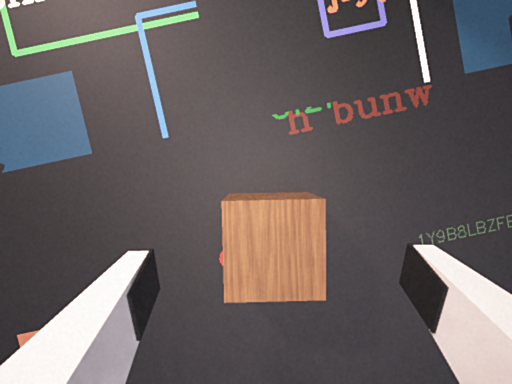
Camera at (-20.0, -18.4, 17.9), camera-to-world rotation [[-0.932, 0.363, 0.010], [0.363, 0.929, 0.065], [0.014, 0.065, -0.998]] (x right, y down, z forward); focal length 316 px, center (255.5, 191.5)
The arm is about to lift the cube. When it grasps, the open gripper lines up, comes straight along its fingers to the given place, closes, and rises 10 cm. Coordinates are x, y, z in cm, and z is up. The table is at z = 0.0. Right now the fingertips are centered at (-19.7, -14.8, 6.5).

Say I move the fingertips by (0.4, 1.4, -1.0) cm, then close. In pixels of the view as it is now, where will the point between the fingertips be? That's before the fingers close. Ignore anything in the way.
(281, 295)

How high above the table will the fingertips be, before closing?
5.5 cm

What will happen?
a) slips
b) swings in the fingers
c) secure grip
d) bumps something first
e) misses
e

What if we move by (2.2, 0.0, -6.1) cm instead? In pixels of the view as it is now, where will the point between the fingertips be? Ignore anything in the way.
(233, 247)

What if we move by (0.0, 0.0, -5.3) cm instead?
(271, 236)

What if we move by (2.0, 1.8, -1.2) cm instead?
(247, 314)
